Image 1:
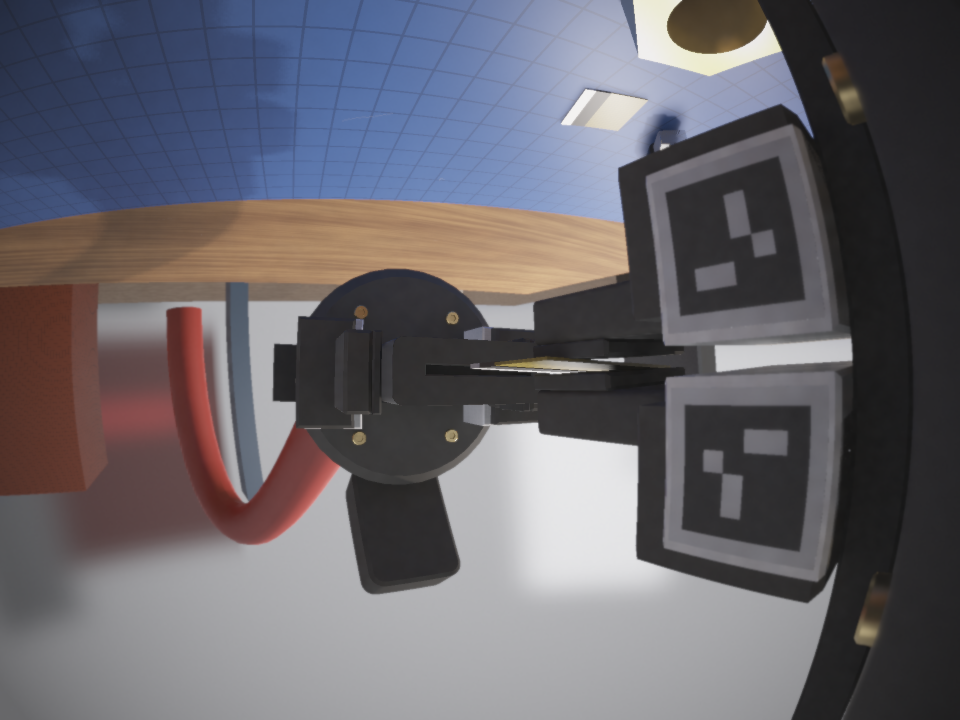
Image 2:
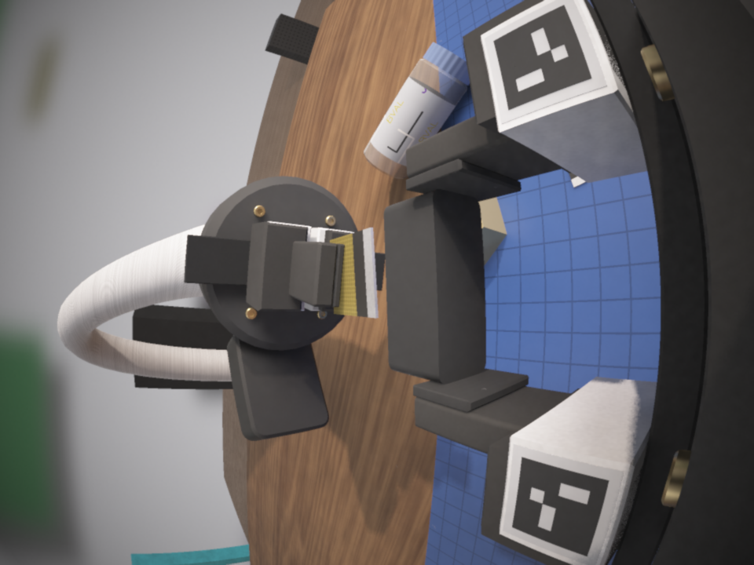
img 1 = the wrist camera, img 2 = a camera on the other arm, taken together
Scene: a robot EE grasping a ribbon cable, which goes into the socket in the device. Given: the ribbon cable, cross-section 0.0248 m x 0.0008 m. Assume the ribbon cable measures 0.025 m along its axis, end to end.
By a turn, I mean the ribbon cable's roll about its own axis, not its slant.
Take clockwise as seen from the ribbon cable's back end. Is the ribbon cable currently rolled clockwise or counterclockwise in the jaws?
clockwise
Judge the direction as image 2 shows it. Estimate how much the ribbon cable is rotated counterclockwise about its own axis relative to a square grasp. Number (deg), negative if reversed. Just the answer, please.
+5
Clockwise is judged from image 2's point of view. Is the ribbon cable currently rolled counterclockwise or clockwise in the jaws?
counterclockwise
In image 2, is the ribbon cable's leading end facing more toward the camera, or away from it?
toward
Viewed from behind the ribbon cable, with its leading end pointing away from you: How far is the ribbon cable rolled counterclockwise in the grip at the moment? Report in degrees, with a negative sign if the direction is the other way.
-5
